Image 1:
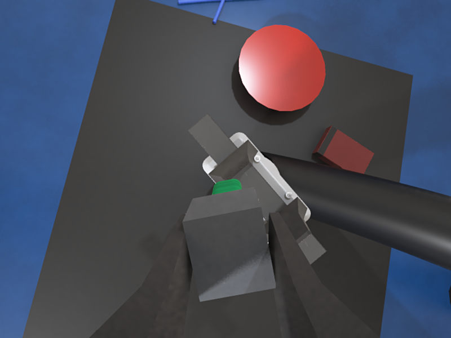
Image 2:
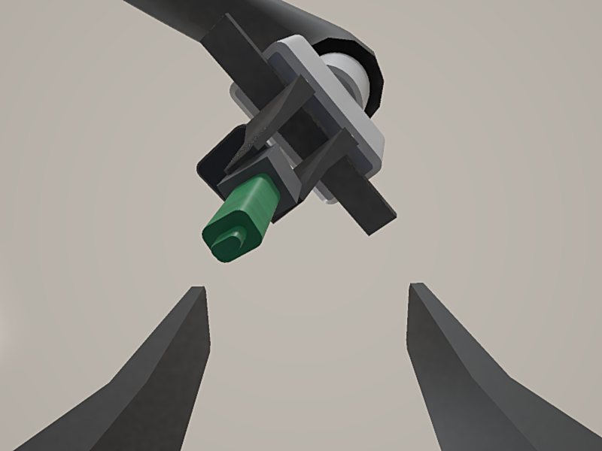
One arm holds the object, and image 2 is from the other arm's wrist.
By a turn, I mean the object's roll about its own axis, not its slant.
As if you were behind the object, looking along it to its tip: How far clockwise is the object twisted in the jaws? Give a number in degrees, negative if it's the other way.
-10
